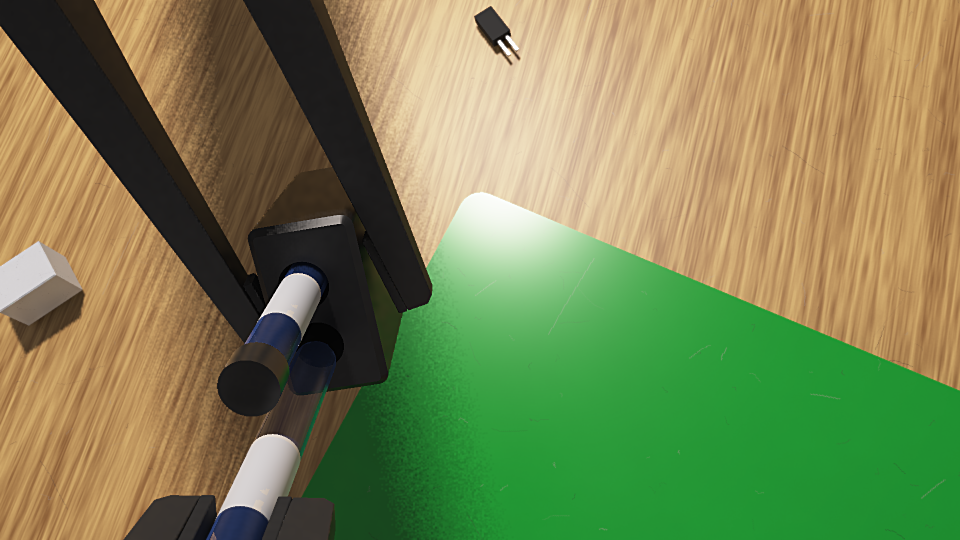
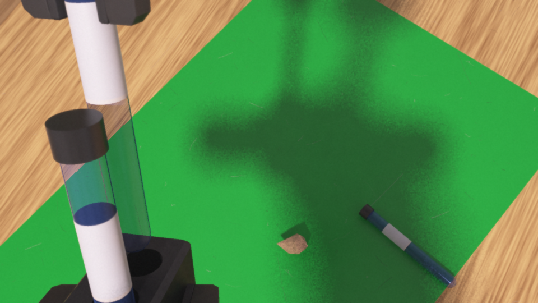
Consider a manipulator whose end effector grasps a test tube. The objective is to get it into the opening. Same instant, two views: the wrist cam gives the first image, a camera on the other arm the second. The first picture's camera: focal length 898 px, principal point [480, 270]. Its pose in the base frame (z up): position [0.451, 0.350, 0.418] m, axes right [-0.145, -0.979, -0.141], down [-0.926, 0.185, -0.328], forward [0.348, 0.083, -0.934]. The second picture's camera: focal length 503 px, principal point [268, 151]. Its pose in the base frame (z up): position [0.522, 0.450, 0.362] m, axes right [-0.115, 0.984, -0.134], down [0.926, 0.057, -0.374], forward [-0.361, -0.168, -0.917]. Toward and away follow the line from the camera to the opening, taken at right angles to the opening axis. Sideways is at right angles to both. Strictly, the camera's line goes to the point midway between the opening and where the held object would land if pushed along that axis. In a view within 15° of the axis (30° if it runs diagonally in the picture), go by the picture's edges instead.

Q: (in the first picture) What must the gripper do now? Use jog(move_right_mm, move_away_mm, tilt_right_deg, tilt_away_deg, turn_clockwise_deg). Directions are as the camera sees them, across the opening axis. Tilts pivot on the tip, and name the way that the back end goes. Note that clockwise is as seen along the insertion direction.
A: jog(-0.5, 0.5, 0, 0, 0)
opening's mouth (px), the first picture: [319, 345]
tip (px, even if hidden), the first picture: [318, 353]
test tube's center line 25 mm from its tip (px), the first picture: [292, 414]
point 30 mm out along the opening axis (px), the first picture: [288, 418]
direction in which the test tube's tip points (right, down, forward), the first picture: [0.02, -0.35, 0.94]
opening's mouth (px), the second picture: [141, 262]
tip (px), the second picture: [135, 248]
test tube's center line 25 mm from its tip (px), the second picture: [118, 156]
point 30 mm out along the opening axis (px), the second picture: [121, 152]
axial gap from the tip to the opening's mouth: 4.1 mm
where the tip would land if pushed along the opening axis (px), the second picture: [138, 262]
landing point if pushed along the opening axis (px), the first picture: [322, 344]

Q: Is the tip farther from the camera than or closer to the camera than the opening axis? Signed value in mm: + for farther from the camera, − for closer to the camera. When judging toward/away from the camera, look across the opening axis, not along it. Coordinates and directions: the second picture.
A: 0.3

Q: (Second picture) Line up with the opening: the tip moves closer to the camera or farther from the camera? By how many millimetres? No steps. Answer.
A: 0.3 mm closer
